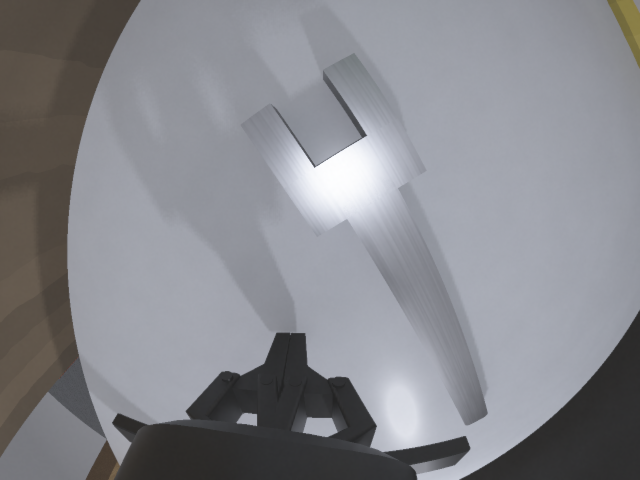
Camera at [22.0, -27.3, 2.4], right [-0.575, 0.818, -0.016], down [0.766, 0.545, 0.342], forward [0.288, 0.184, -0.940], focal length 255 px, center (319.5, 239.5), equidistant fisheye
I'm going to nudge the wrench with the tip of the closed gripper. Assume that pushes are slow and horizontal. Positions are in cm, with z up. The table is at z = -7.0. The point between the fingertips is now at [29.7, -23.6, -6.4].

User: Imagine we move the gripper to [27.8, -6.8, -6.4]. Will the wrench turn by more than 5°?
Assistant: Yes.
